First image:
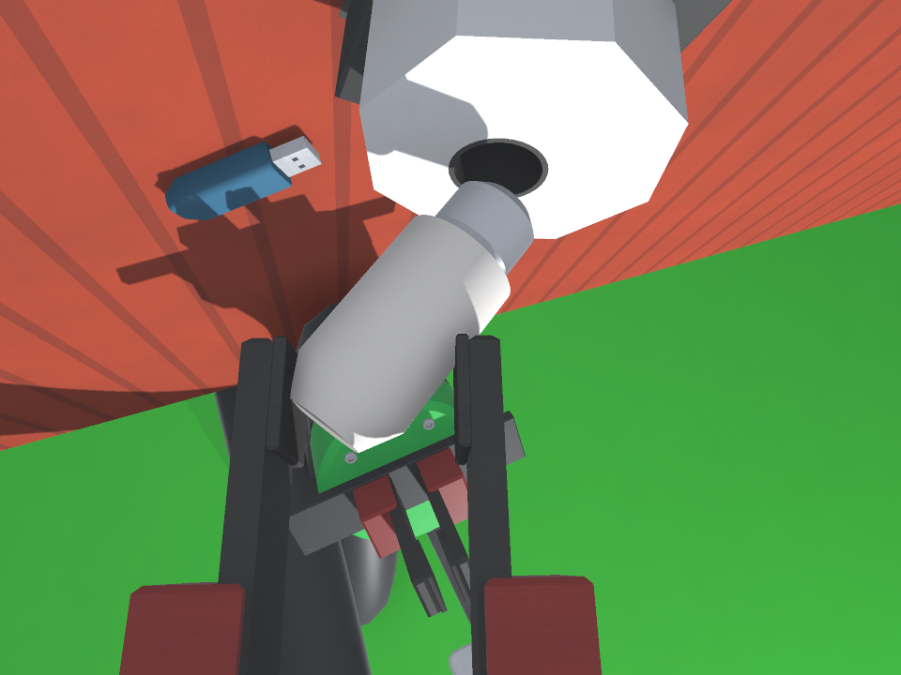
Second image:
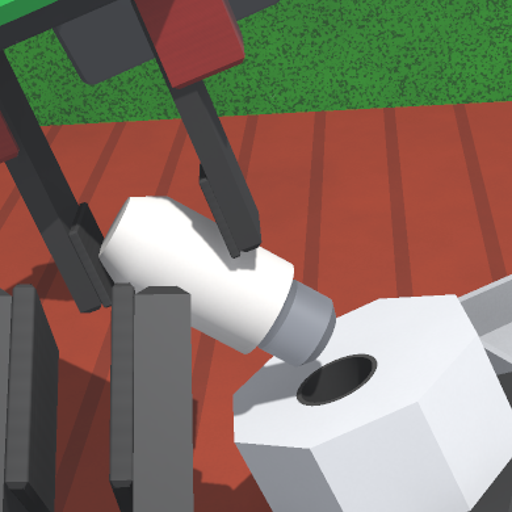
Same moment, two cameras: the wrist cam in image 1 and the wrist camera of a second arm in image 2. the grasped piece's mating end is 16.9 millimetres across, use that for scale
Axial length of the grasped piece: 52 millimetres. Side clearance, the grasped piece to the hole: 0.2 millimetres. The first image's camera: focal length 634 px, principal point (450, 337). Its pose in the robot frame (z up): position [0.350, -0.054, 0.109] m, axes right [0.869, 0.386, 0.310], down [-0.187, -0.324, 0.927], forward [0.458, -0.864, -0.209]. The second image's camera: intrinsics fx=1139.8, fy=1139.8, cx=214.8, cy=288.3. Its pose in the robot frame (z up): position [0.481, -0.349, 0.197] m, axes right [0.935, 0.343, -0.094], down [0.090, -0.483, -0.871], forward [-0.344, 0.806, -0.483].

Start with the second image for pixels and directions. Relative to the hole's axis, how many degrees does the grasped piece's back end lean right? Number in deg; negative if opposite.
-33
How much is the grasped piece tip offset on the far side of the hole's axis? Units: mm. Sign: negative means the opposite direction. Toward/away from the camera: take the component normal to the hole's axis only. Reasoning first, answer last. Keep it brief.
The second image: leading end at (321, 337), hole at (336, 379)
The first image: leading end at (503, 206), hole at (498, 171)
Let g be the gap along the axis, d the offset away from the second image's camera, and s the offset to the right in the second image
s ≈ 1.3 mm
In the second image it looks 9.6 mm out along the axis: 0.91 g + 0.42 d = 9.6
In the first image it looks 6.4 mm out along the axis: 0.8 g - 0.59 d - 0.03 s = 6.4
Solving: g = 9.6 mm, d = 2.1 mm
Answer: 2.1
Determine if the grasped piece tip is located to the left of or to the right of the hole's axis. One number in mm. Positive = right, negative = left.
1.3
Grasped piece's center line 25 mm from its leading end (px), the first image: (422, 305)
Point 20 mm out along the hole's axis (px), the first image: (495, 261)
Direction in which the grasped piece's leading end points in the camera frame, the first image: [0.59, -0.75, 0.28]
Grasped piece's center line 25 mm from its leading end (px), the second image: (223, 285)
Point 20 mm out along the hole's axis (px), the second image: (298, 304)
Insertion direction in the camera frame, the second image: [0.45, 0.84, 0.31]
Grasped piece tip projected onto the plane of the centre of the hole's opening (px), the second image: (339, 373)
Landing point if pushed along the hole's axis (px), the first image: (504, 164)
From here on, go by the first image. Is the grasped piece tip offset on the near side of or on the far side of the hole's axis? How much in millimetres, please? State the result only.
2.2 mm to the near side
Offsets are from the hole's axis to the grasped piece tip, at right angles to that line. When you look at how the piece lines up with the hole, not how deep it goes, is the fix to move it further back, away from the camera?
Yes
